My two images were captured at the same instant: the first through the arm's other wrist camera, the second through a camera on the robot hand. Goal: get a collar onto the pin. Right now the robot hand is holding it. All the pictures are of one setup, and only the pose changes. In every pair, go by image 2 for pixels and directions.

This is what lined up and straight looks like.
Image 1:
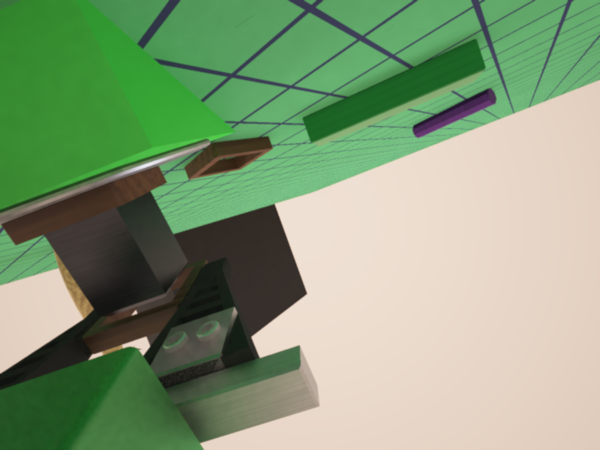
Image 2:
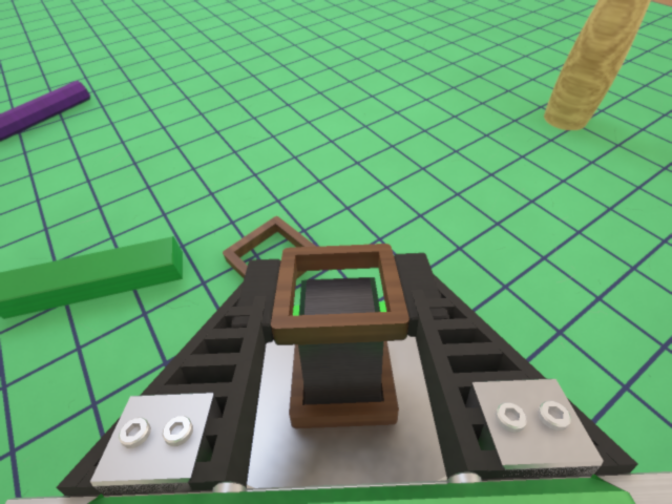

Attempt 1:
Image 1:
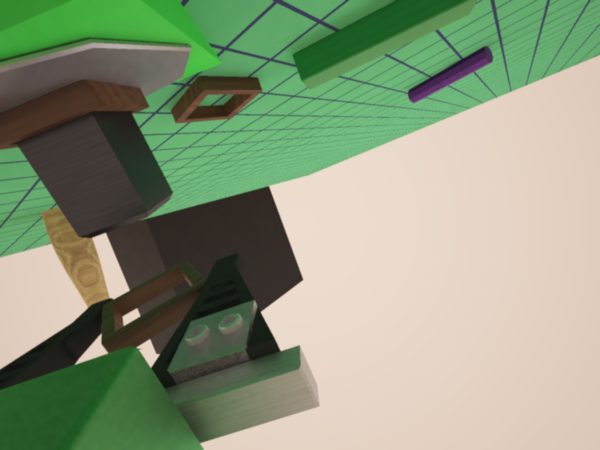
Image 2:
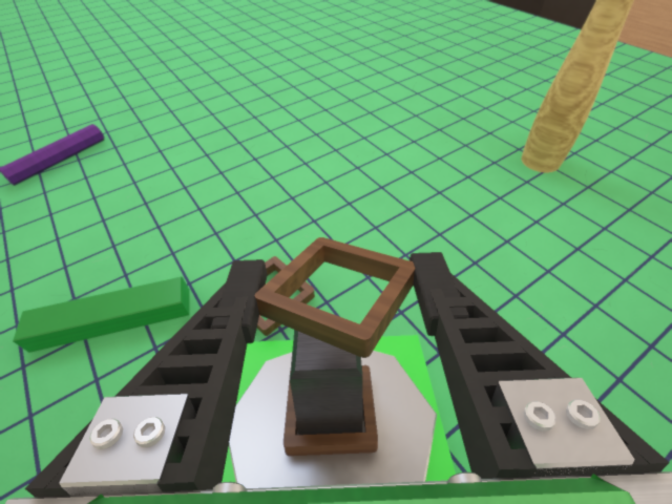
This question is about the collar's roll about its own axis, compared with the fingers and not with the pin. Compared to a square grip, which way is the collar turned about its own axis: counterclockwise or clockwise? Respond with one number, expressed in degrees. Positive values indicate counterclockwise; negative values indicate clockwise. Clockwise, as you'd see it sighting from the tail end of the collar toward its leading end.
-31
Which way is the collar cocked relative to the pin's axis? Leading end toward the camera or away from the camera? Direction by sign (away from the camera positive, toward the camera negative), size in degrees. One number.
0
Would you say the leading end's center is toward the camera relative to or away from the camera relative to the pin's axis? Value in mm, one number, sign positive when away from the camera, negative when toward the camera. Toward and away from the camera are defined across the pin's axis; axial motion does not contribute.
-7
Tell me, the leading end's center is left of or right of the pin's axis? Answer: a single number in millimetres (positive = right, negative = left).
+6
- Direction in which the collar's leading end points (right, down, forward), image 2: [0.04, 0.83, 0.56]

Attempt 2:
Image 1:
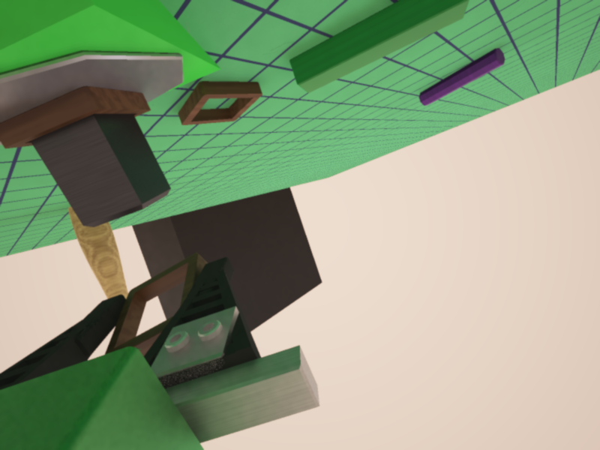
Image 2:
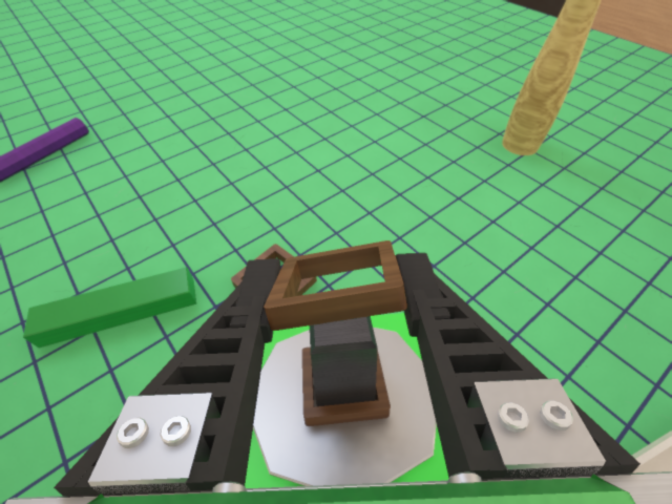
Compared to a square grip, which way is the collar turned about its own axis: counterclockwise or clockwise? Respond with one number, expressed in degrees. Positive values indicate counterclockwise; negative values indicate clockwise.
-3
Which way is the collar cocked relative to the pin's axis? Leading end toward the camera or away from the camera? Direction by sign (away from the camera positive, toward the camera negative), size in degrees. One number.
-16
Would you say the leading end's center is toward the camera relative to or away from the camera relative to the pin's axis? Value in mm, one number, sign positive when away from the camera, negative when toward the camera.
-18
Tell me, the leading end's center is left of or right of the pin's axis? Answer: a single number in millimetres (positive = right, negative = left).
0
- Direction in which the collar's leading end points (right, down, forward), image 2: [0.20, 0.92, 0.33]

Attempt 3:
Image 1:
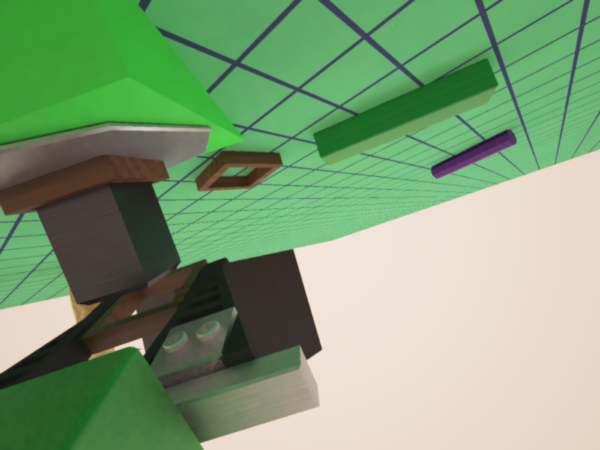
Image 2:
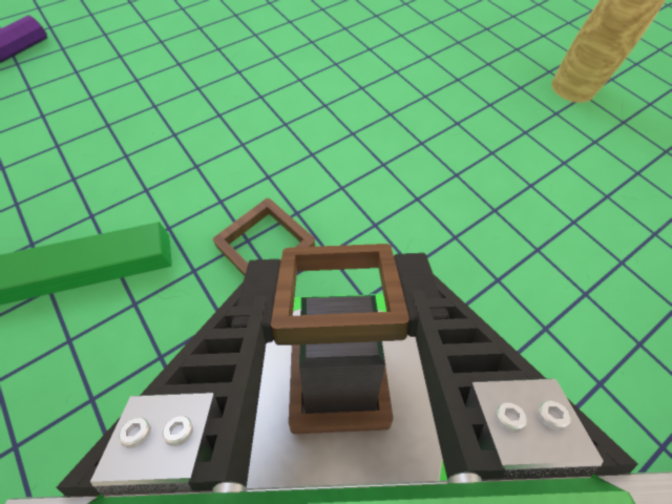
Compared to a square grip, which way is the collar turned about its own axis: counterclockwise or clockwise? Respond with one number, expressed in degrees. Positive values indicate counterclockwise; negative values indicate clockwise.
0
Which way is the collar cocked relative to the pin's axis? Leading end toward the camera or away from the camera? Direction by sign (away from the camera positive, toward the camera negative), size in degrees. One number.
-10
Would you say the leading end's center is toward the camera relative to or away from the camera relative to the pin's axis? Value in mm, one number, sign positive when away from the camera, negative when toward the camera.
+6
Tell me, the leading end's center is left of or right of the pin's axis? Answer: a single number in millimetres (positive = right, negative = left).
-1
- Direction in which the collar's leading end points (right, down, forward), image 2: [0.04, 0.81, 0.59]
